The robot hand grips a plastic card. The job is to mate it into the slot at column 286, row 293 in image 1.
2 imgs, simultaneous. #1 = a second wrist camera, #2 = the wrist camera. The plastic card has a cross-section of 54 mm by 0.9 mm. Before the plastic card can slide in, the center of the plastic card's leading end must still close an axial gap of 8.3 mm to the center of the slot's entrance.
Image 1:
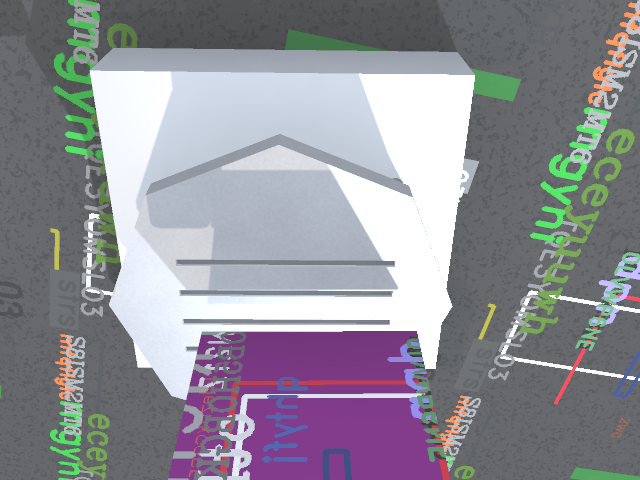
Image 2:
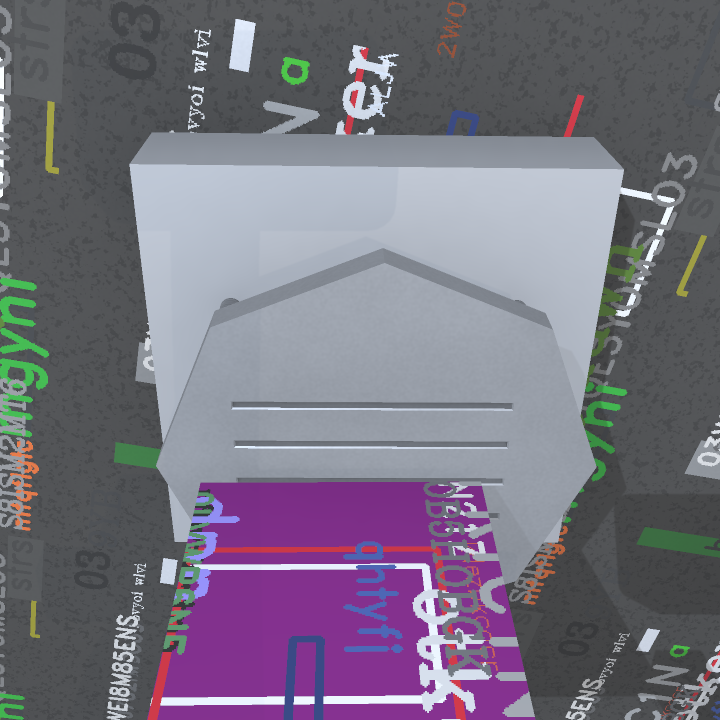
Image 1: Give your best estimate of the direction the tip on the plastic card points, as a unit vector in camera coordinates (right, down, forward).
[-0.01, -0.50, 0.86]
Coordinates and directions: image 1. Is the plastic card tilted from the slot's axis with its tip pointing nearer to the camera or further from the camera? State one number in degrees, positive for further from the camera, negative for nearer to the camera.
0
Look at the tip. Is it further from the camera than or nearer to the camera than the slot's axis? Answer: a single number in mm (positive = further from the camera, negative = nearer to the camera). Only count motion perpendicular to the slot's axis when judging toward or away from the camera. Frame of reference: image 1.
+6
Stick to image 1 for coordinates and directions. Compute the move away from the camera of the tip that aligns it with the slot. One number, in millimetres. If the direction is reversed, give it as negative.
-6
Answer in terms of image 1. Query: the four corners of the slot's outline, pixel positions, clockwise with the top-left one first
(184, 291), (387, 292), (387, 296), (184, 295)
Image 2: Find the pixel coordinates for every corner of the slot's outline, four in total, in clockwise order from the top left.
(242, 478), (497, 479), (497, 484), (242, 483)
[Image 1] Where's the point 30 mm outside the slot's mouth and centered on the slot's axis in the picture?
(282, 372)
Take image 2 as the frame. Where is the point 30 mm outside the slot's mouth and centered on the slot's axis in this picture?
(375, 588)
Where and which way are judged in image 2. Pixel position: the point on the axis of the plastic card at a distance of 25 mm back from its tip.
(341, 576)
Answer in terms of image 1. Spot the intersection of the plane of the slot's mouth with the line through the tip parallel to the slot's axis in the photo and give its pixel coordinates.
(309, 312)
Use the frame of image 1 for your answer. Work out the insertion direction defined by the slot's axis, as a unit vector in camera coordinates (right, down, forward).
[-0.01, -0.50, 0.86]
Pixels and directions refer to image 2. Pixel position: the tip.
(341, 483)
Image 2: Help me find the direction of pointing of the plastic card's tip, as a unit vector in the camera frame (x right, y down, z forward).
[-0.02, -0.50, 0.86]
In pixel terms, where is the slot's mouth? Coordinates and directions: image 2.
(370, 481)
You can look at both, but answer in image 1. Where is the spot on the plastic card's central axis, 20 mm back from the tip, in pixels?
(309, 387)
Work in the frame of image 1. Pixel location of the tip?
(309, 332)
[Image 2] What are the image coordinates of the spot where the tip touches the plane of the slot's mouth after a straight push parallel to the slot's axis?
(341, 457)
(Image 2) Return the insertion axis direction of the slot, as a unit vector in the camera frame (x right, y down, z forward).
[-0.02, -0.50, 0.86]
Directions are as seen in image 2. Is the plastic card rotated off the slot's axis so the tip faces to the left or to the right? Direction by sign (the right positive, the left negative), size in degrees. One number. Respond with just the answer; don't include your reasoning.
0
